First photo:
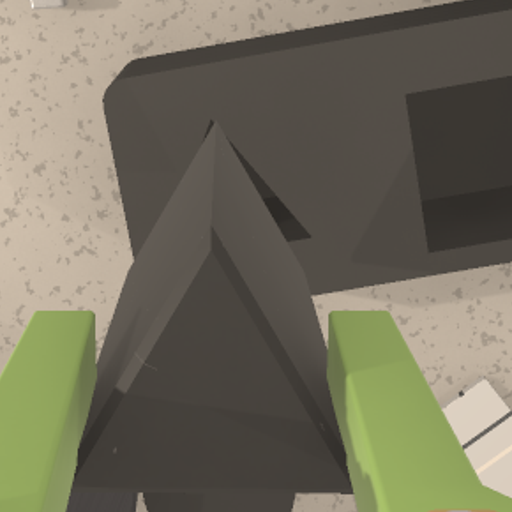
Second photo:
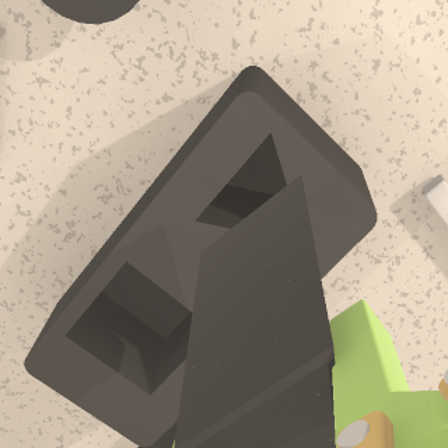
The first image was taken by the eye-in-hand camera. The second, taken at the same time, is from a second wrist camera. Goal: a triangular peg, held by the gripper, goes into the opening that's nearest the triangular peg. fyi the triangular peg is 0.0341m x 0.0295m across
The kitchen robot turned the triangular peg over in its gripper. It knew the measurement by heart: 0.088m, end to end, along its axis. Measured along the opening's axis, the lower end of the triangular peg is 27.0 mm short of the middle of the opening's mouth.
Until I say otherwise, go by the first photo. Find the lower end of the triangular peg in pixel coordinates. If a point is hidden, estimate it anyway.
(216, 220)

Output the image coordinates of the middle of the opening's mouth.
(227, 207)

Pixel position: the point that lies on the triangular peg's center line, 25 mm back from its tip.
(215, 254)

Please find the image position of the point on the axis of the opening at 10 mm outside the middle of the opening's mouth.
(227, 219)

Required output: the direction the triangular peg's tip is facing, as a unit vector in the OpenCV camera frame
[0.01, -0.13, 0.99]

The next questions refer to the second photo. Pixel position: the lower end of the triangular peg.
(272, 240)

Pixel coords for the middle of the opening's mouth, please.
(256, 201)

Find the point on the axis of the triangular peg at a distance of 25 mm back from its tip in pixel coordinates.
(274, 281)

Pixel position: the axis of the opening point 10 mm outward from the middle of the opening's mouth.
(256, 212)

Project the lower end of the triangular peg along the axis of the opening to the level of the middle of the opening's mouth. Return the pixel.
(272, 207)

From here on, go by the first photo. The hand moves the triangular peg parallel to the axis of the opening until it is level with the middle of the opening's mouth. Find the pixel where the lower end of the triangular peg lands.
(215, 188)

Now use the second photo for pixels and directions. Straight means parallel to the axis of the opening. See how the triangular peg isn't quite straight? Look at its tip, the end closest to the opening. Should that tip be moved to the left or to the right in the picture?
Right

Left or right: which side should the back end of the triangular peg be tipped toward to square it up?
Left

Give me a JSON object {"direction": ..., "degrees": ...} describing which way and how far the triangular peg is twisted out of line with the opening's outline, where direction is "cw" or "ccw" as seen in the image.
{"direction": "cw", "degrees": 10}

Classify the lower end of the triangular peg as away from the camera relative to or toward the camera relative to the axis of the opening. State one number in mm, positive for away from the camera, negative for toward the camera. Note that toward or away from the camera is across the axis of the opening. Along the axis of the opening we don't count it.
1.8

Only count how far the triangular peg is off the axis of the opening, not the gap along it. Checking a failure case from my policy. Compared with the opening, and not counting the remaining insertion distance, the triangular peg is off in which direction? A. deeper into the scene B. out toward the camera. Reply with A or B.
A

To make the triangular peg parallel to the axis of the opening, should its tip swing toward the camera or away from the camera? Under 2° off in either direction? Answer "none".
none

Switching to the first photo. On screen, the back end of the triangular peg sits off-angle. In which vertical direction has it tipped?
Up

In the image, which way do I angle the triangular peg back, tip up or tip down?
Tip up
